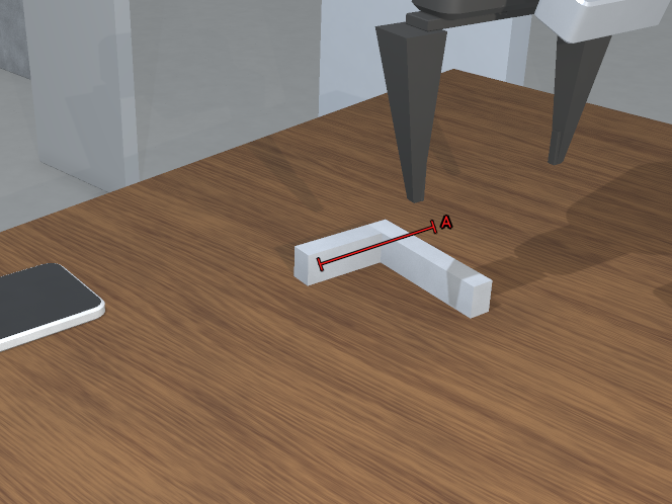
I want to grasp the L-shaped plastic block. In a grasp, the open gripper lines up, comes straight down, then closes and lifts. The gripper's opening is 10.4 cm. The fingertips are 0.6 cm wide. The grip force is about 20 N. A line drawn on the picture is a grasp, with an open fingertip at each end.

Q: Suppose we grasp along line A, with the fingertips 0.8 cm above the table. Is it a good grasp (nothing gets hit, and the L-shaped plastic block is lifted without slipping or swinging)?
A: No
